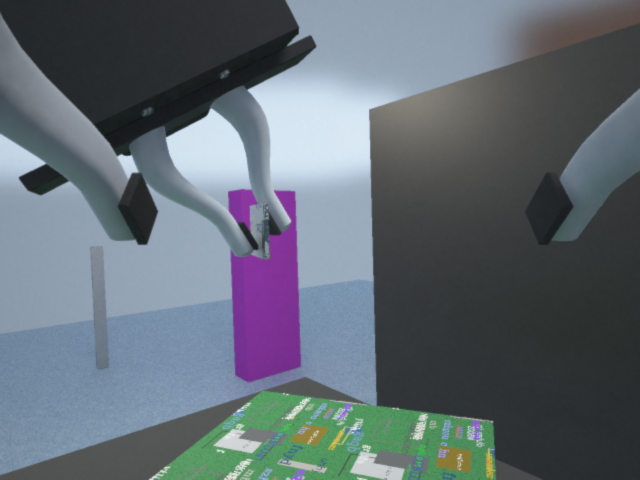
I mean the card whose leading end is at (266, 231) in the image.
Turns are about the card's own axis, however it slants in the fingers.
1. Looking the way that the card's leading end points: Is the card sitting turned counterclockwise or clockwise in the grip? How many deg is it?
31° counterclockwise
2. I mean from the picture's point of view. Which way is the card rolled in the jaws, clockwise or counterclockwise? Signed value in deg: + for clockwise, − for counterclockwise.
31
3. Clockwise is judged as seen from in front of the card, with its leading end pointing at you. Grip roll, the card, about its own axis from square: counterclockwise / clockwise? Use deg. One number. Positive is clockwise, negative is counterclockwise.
31
